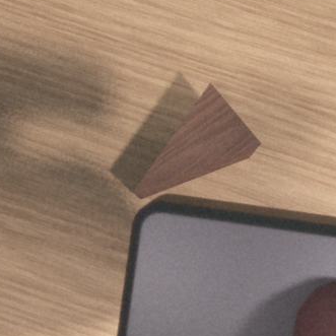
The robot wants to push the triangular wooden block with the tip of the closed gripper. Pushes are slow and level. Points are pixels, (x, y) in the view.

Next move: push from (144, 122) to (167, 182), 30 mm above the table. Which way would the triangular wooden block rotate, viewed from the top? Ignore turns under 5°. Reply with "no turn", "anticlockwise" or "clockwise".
anticlockwise

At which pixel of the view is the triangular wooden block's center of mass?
(200, 147)

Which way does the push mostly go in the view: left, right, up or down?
down
